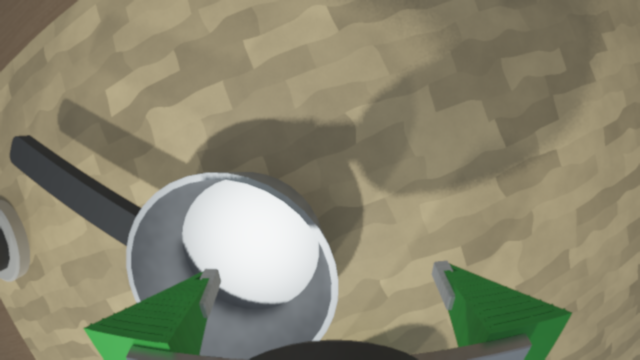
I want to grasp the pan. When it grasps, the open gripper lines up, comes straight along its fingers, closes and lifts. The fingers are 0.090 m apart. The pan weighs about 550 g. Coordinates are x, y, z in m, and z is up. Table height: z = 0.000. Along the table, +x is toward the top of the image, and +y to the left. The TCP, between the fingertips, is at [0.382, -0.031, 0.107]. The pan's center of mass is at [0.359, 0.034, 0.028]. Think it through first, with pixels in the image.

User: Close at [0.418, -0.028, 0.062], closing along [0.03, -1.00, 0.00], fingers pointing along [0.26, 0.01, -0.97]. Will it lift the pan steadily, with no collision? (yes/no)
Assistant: Open fingertips: [235, 175] and [405, 170]
Their height above the table: 0.062 m
Way in: a finger hits the pan at [231, 181].
Answer: no
